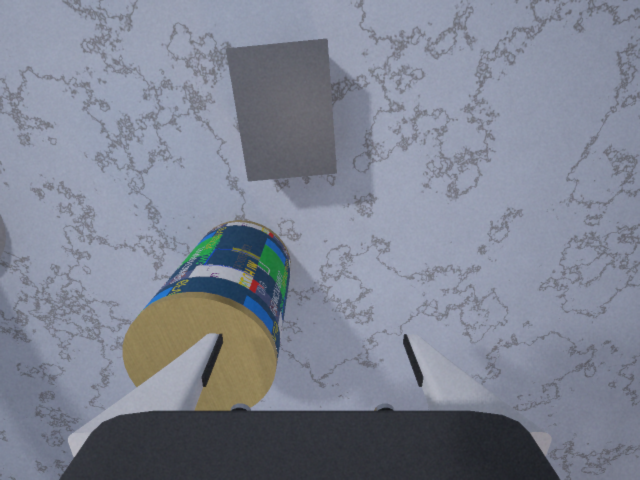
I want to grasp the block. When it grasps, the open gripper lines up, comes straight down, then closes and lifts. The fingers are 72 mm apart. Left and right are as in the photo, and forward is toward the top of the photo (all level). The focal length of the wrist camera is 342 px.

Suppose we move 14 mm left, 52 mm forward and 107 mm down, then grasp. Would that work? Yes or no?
Yes

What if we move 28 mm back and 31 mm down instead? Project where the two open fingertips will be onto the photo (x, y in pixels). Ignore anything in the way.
[243, 344] and [384, 344]

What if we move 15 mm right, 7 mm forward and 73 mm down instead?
[278, 248] and [399, 249]

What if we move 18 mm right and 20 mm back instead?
[271, 377] and [441, 377]

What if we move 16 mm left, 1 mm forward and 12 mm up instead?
[171, 357] and [368, 357]
